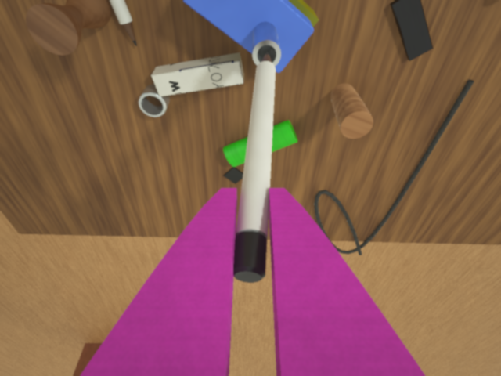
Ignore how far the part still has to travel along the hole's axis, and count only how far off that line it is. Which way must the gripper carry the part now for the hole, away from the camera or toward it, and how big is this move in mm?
Away from the camera, 3.0 mm.

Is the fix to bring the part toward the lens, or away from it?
Away from the lens, 3.0 mm.

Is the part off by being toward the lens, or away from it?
Toward the lens, 3.0 mm.

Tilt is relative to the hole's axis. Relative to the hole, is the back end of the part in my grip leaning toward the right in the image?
No

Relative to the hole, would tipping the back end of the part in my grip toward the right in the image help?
Yes

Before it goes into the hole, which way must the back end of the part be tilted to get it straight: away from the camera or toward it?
The back end must be tilted 7° toward the camera.

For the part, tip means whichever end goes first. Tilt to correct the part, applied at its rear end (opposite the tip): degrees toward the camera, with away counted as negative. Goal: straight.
7°
